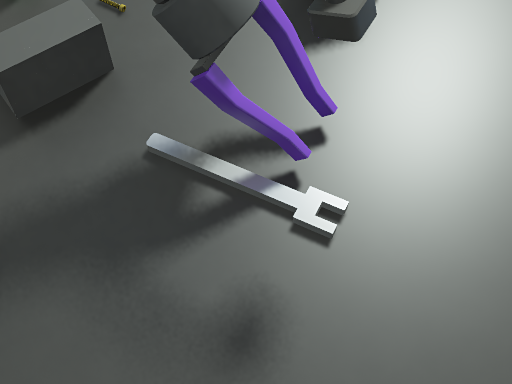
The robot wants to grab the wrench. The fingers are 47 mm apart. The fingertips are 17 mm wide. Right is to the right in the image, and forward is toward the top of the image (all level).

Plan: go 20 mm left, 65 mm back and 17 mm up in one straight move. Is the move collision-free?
Yes
